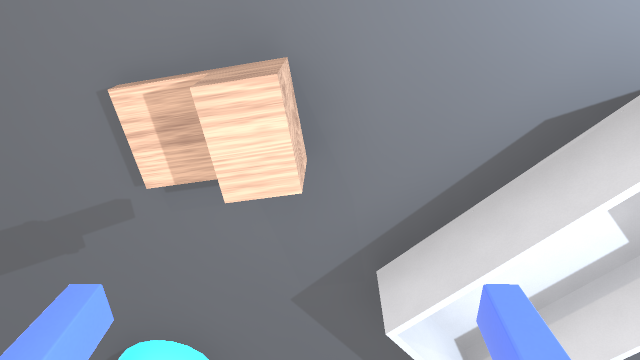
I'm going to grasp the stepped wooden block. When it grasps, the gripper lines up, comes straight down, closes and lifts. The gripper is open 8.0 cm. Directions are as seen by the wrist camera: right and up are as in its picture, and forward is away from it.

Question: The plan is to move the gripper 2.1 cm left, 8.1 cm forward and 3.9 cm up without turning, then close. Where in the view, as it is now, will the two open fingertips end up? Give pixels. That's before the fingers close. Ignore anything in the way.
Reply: (159, 151) and (351, 149)

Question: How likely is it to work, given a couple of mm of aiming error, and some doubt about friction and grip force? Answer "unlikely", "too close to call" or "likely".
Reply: too close to call

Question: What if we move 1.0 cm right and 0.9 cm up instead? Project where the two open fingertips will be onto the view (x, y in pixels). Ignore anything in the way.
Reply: (153, 263) and (525, 262)

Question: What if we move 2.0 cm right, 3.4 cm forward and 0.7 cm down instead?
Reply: (234, 291) and (503, 292)
